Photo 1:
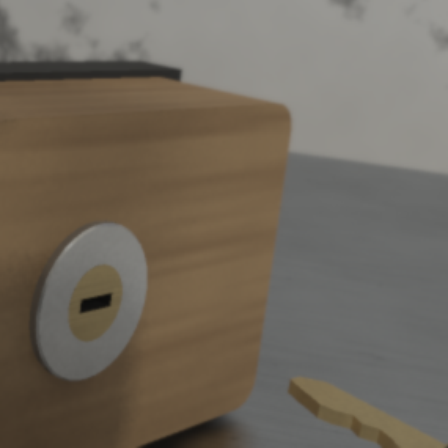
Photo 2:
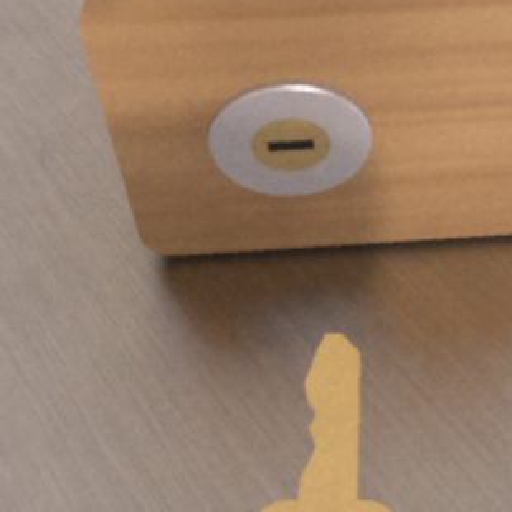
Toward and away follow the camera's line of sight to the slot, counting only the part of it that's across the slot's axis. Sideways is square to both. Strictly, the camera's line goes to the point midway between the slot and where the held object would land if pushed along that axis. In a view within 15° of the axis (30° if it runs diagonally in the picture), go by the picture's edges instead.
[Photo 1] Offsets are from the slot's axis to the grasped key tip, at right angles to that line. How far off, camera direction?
6 mm too far from the camera.
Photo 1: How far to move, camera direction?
6 mm toward the camera.
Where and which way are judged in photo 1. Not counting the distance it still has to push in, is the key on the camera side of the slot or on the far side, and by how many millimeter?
On the far side, 6 mm.
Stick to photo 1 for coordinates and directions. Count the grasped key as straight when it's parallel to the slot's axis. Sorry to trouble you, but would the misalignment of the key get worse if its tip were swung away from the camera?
Yes
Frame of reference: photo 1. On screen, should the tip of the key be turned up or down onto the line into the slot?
down
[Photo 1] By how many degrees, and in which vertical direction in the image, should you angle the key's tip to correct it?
5° down
